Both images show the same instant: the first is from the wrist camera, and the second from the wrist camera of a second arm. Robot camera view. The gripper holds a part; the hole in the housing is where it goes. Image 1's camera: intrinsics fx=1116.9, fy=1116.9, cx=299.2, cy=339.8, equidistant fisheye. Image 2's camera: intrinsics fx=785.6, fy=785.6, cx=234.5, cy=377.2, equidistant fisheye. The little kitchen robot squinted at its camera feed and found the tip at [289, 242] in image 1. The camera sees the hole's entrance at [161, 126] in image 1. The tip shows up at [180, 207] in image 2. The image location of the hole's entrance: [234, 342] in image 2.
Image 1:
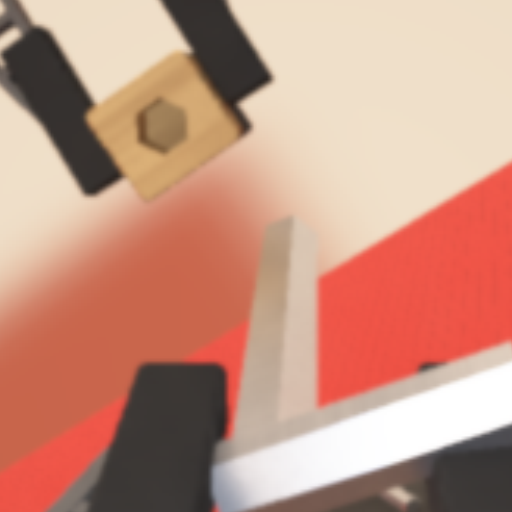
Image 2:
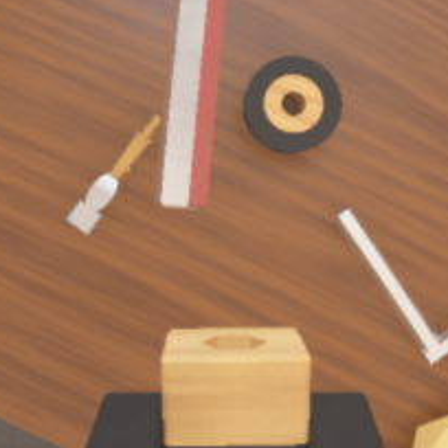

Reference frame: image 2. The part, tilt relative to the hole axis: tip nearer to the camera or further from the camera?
Nearer

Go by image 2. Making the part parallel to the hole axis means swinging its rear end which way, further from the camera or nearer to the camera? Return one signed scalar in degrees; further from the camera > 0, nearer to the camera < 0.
-8

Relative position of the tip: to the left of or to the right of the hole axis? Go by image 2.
Left

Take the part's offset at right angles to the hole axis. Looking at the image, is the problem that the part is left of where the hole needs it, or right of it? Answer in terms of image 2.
It's left of it.

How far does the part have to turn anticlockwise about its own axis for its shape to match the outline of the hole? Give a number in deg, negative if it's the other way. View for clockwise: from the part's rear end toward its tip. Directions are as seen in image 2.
13

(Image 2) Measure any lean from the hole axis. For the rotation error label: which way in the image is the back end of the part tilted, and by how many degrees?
Right, 5°

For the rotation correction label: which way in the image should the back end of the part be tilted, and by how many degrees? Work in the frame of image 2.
Left, 5°

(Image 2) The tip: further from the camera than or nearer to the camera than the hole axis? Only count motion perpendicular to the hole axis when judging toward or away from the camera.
Further

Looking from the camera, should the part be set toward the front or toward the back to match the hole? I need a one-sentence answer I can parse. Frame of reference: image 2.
It should be set toward the front.

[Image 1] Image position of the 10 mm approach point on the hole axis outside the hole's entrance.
[153, 128]

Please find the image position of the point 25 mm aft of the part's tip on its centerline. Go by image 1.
[284, 301]

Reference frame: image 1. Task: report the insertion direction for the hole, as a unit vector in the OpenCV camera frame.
[0.02, -0.23, 0.97]

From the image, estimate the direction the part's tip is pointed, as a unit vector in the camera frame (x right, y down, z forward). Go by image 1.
[0.02, -0.39, 0.92]

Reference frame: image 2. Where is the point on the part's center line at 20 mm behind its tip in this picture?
[190, 91]

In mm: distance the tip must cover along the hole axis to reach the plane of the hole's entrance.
17.2 mm

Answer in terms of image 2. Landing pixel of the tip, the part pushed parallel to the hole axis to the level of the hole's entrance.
[181, 307]

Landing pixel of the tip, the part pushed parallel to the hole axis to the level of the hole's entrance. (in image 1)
[292, 227]
